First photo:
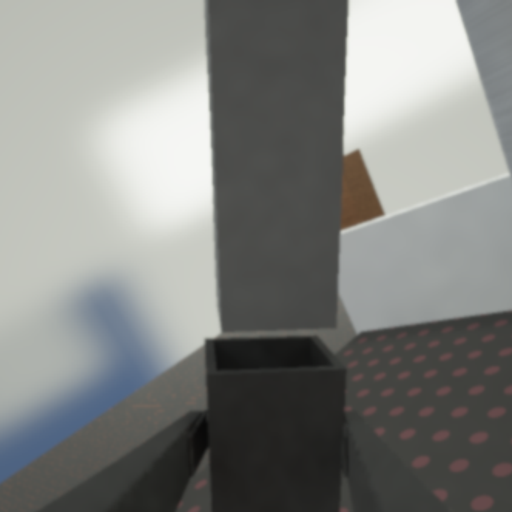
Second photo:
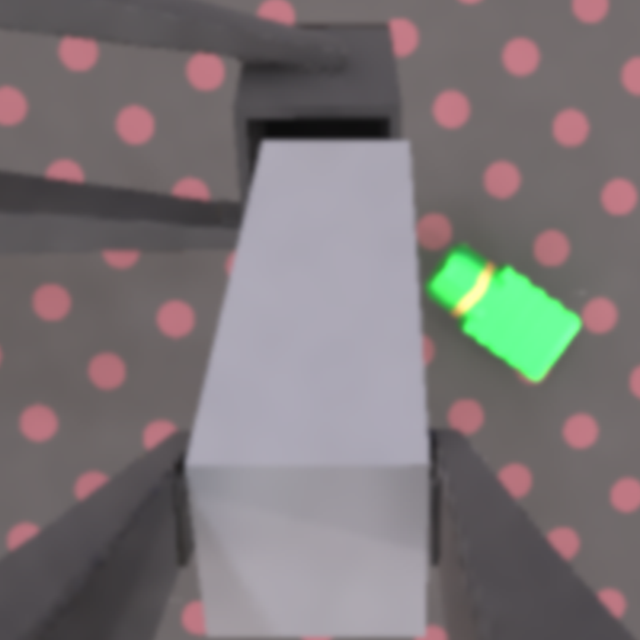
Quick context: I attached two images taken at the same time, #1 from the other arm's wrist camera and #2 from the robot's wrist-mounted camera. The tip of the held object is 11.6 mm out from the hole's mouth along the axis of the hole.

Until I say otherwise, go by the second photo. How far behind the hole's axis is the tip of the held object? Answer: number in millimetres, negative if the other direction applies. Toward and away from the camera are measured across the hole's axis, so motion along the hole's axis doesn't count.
1.5
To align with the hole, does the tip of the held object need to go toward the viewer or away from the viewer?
Toward
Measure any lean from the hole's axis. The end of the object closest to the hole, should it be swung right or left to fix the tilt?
It should be swung left.
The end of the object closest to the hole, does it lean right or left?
It leans right.
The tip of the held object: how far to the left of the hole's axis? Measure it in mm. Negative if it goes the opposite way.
-4.7
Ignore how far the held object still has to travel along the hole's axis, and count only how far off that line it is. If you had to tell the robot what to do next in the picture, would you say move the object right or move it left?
I'd say move it left.
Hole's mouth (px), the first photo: (269, 352)
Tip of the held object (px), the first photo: (272, 316)
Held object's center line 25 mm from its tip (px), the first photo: (271, 242)
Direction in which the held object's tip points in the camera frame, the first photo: [-0.02, 0.94, 0.34]
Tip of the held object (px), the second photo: (337, 207)
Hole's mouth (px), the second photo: (320, 183)
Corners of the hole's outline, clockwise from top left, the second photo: (245, 118), (389, 116), (389, 244), (255, 246)
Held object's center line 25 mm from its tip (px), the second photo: (334, 252)
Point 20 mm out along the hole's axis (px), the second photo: (319, 216)
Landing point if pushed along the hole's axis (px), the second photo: (337, 188)
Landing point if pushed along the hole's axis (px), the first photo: (272, 348)
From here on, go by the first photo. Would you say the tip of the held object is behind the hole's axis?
Yes
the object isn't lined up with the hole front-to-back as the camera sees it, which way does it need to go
forward, toward the camera
